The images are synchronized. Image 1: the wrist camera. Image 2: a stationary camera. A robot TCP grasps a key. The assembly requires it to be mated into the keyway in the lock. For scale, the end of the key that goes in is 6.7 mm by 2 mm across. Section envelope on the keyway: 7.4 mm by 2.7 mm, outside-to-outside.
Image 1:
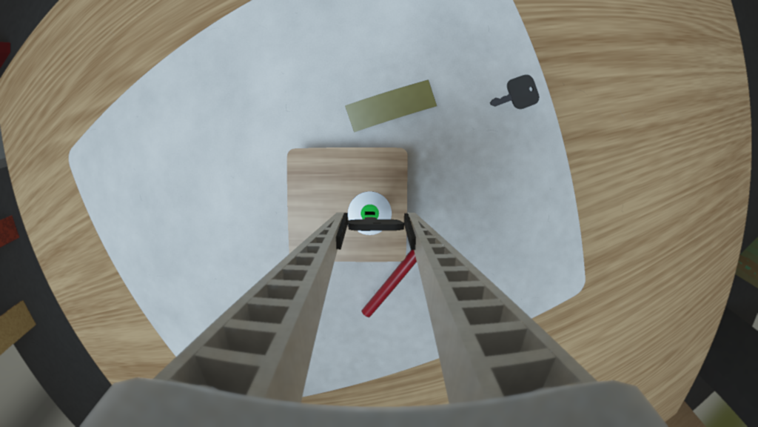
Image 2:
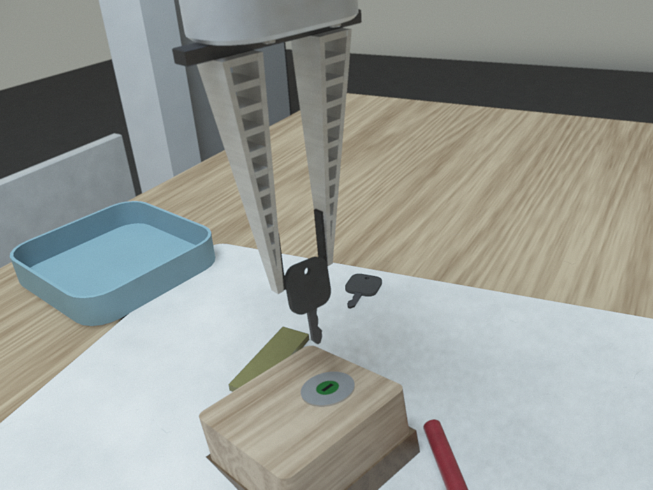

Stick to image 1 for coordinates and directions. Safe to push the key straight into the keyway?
No. Swing the key's tail end 4.5° left and 2.3° down in the image, pivoting on its tip. Then guide it straight in.
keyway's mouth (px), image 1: (369,213)
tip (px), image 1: (369,218)
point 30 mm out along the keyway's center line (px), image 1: (369,219)
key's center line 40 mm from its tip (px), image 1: (376,226)
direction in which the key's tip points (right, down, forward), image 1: [-0.11, -0.07, 0.99]
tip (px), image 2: (318,343)
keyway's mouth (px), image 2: (327,387)
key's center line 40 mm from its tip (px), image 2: (306,271)
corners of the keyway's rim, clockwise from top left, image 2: (320,390), (330,383), (334,384), (324,392)
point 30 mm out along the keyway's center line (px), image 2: (317,339)
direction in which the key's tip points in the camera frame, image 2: [0.14, 0.95, 0.29]
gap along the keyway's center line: 27.8 mm
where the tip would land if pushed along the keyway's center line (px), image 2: (327,387)
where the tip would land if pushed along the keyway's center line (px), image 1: (369,213)
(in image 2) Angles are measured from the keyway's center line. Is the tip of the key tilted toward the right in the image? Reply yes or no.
no
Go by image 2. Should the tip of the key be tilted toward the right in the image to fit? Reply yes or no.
yes
